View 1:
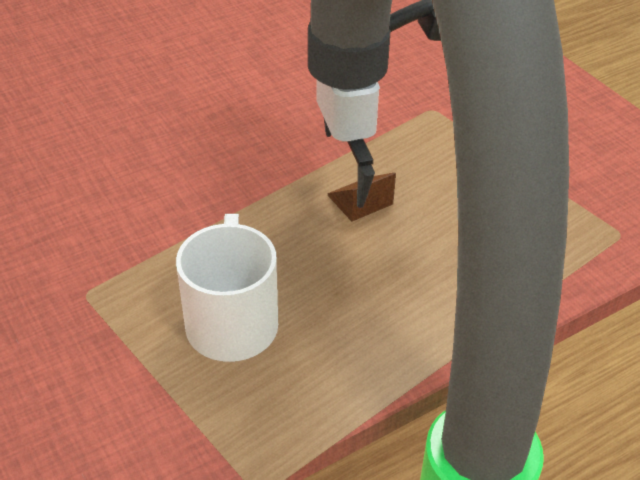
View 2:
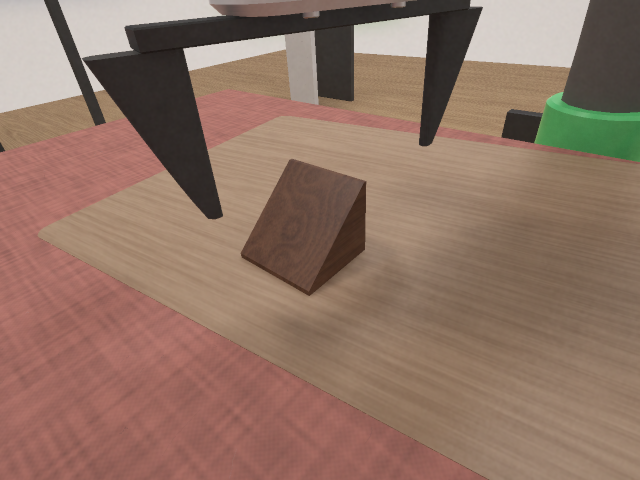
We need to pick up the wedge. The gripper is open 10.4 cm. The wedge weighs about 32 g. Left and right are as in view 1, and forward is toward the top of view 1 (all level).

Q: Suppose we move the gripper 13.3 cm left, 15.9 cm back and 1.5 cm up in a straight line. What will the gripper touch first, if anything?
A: The mug
